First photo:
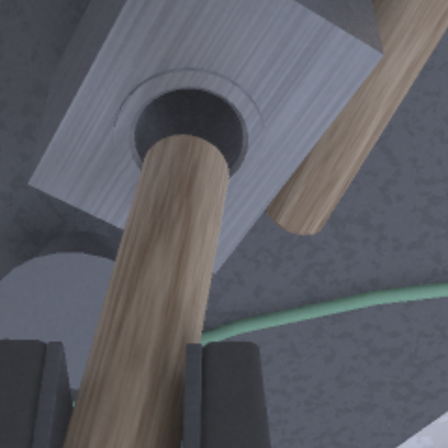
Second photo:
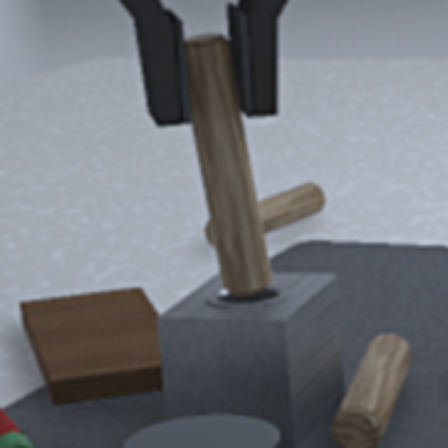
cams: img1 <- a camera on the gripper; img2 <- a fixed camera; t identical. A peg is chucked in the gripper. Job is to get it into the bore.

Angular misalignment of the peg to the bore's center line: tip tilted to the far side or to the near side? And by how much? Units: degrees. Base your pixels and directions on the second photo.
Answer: far side, 1 degree
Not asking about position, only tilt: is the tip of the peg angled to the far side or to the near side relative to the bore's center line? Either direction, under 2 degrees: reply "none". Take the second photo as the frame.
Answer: none
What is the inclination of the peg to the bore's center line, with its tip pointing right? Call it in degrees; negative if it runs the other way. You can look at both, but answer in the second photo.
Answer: 6
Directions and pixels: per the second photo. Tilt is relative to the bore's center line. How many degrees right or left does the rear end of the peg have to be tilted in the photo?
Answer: 6° right.
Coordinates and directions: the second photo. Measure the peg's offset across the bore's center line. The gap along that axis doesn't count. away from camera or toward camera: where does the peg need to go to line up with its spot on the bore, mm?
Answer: away from camera, 3.8 mm
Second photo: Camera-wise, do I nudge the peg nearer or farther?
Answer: farther
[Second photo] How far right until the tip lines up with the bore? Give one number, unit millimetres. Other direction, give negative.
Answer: -0.4
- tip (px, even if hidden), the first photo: [186, 168]
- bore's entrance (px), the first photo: [188, 141]
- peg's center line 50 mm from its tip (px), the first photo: [142, 359]
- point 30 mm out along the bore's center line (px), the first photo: [184, 244]
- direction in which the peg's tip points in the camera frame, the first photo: [0.14, -0.74, 0.66]
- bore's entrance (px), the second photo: [247, 294]
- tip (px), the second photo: [248, 289]
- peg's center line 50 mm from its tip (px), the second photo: [219, 133]
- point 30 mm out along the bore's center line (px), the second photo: [240, 200]
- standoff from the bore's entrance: 2.6 mm
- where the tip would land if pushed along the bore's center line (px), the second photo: [249, 297]
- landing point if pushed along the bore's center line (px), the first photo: [187, 160]
